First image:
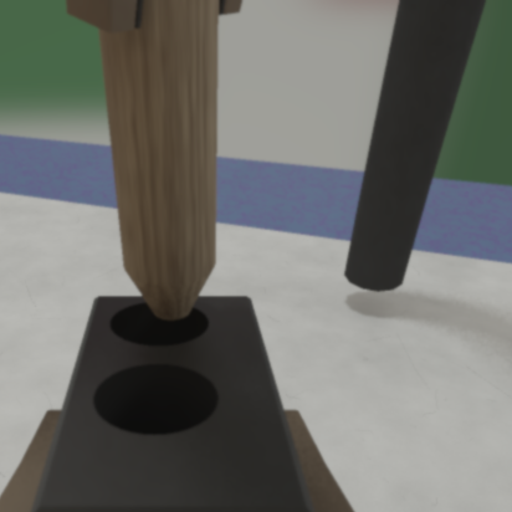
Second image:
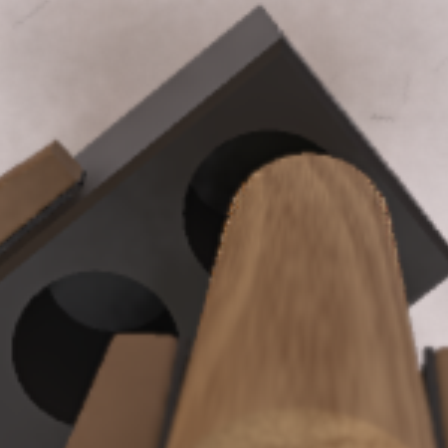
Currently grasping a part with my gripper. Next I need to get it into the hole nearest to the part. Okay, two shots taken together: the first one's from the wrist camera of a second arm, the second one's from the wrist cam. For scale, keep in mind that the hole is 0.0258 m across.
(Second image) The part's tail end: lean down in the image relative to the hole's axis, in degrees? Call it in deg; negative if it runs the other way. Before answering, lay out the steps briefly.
Tip at (309, 209)
50 mm back along its center line: (306, 323)
If it were straight, that would be at (349, 312)
The difference has a component of 11.3 px down in the image
At about 8.39 px/mm, that's 11.3 / 8.39 = 1.3 mm
Its tail end leans asin(1.3 / 50) = 1° that way, so its tip points up in the image
=> 1
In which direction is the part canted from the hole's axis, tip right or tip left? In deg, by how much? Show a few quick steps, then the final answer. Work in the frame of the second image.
Tip at (309, 209)
50 mm back along its center line: (306, 323)
If it were straight, that would be at (349, 312)
The difference has a component of 42.9 px left
At about 8.77 px/mm, that's 42.9 / 8.77 = 4.9 mm
Its tail end leans asin(4.9 / 50) = 6° that way, so its tip points right
=> right, 6 deg
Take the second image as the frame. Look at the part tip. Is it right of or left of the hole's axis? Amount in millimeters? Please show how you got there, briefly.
Tip at (309, 209), hole at (268, 214)
Gap along the axis ≈ 0.8 mm
Pushed straight in, it lands at (309, 208)
Its miss has a component of 40.7 px right
Scale that way ≈ 6.61 px/mm
Offset = 40.7 / 6.61 = 6.2 mm
=> right, 6.2 mm
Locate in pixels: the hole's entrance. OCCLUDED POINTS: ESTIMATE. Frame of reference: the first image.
(159, 322)
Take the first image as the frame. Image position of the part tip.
(171, 310)
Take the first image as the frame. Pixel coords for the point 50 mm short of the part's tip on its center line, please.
(162, 105)
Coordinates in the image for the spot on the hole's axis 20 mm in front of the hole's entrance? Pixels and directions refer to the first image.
(158, 247)
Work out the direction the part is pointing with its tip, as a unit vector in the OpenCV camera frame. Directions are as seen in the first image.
[0.04, 0.79, 0.61]
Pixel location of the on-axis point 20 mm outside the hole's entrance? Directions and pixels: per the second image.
(277, 248)
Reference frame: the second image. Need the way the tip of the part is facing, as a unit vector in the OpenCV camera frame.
[0.02, -0.28, 0.96]
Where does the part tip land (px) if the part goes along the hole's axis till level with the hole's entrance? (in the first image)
(171, 313)
